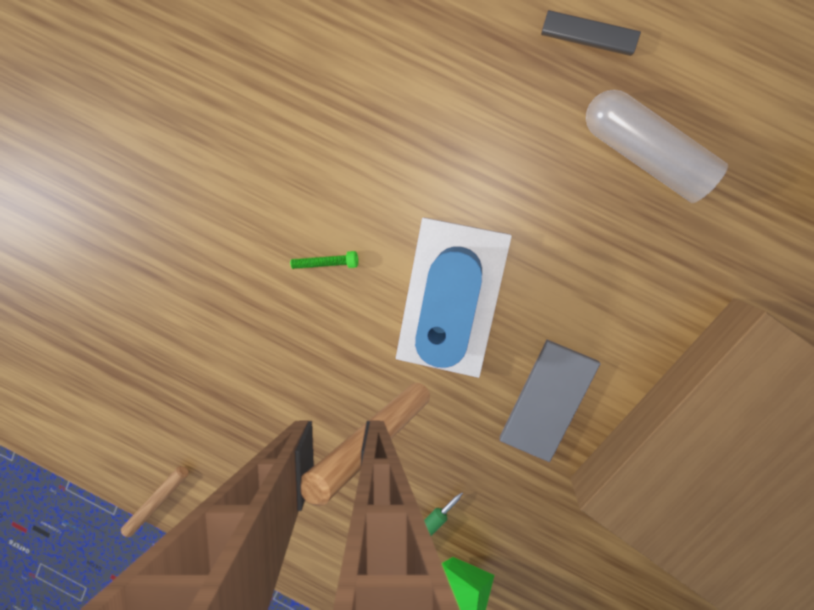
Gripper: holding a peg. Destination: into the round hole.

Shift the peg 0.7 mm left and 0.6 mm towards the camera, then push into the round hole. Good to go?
Not yet. Tilt the peg's back end 15° right and 6° towards the camera, pivoting on its tip. Then make that move, and guide it straight in.
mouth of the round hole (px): (436, 335)
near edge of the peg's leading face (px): (422, 385)
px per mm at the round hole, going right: 2.1
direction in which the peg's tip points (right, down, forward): [0.41, -0.20, 0.89]
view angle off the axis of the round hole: 16°
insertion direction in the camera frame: [0.14, -0.20, 0.97]
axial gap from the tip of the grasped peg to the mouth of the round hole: 73.3 mm
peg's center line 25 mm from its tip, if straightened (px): (410, 424)
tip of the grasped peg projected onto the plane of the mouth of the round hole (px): (437, 337)
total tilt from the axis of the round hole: 16°
